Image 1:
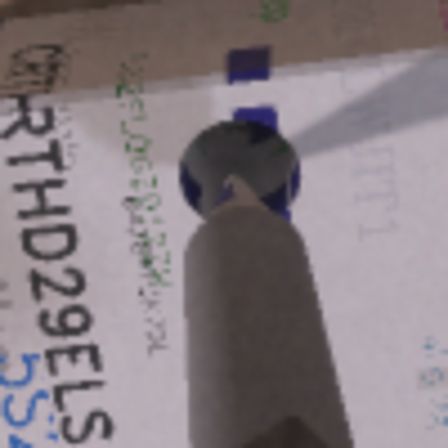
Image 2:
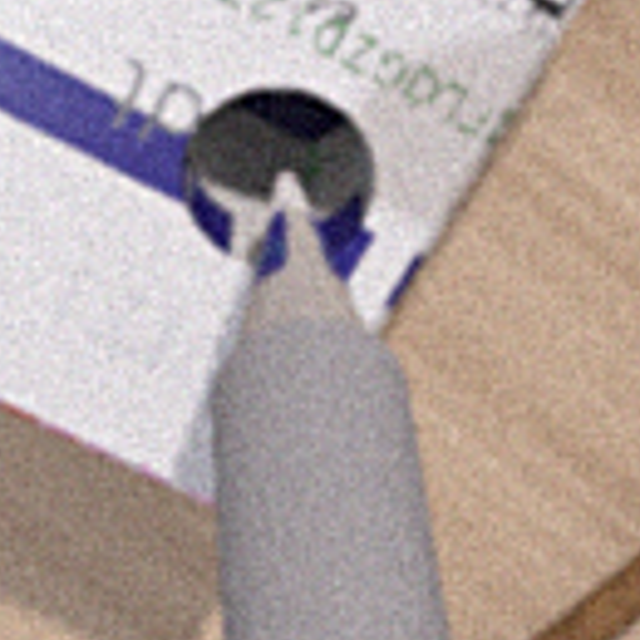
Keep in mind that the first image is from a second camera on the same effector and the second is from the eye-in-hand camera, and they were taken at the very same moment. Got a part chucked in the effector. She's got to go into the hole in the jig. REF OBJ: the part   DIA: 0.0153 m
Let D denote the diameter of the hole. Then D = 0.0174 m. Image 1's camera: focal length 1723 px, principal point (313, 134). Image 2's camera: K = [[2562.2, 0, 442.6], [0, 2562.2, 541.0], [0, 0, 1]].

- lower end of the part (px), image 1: (234, 178)
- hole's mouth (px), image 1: (240, 175)
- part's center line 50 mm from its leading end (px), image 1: (252, 309)
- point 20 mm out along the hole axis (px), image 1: (238, 238)
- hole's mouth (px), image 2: (278, 179)
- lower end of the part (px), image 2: (285, 180)
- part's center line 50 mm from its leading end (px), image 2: (322, 513)
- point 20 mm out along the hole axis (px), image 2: (273, 271)
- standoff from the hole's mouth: 1.5 mm
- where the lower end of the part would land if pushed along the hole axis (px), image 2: (286, 173)
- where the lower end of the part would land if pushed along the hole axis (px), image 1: (234, 174)

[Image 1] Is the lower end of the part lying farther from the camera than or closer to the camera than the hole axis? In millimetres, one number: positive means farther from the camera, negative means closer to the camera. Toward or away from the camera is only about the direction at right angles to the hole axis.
-0.2

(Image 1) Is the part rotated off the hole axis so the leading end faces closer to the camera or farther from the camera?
farther

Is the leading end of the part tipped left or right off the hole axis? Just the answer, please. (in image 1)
left

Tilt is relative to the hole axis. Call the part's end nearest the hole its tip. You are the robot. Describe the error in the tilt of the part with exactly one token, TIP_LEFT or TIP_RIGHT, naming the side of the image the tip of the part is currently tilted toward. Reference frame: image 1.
TIP_LEFT

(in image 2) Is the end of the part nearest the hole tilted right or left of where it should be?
left

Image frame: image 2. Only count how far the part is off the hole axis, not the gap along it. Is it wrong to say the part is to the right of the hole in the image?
No

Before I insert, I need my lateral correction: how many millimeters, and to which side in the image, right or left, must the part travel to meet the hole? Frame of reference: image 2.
0.7 mm, left
